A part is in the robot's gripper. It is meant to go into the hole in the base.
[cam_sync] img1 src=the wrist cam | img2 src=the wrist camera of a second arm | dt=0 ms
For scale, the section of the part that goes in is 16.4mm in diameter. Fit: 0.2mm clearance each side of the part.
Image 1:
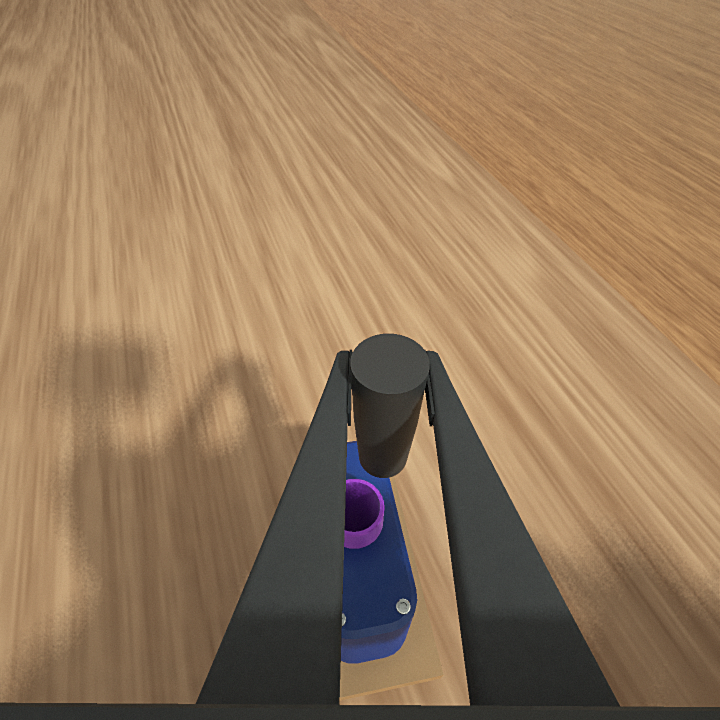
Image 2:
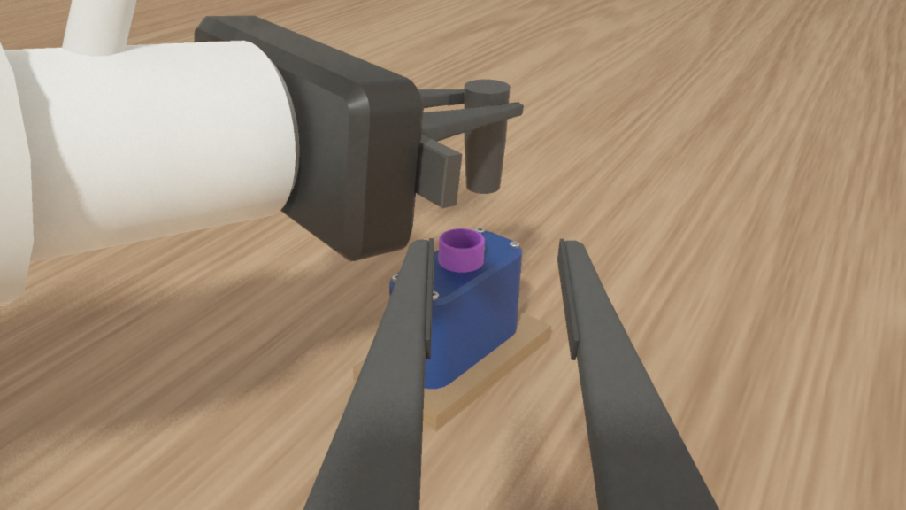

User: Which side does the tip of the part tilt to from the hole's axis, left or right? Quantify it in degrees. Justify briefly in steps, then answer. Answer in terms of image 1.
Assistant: Tip at [382, 455]
30 mm back along its center line: [387, 392]
If it were straight, that would be at [387, 392]
The difference has a component of 0.0 px left
At about 4.23 px/mm, that's 0.0 / 4.23 = 0.0 mm
Its top leans asin(0.0 / 30) = 0° that way
So: 0°
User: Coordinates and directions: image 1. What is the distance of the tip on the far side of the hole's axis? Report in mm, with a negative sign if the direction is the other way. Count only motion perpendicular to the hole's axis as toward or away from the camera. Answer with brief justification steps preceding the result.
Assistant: Image 1: tip at [382, 455], hole at [354, 506]
Image 2: tip at [483, 186], hole at [461, 238]
Let g be the gap along the axis, d the offset away from image 1's camera, and s the offset to the right in image 1
s ≈ 8.2 mm
In image 1 it looks 13.5 mm out along the axis: 0.4 g + 0.91 d - 0.06 s = 13.5
In image 2 it looks 21.2 mm out along the axis: 0.88 g + 0.3 d - 0.38 s = 21.2
Solving: g = 26.3 mm, d = 3.8 mm
So: 3.8
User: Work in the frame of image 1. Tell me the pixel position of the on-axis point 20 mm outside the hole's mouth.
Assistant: [353, 477]
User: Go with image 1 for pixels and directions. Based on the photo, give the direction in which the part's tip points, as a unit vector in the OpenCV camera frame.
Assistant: [0.00, 0.65, 0.76]
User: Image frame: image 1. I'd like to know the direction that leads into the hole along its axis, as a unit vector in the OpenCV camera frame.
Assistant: [0.00, 0.65, 0.76]
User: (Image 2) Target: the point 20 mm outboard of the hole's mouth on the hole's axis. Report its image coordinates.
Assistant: [462, 196]
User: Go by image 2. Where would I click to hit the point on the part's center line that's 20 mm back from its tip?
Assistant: [485, 139]
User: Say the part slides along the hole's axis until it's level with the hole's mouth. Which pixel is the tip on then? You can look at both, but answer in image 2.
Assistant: [480, 243]
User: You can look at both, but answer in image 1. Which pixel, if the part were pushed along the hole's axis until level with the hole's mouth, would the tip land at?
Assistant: [379, 496]
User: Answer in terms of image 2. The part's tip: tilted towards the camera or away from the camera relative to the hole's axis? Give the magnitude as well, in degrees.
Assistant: 0°
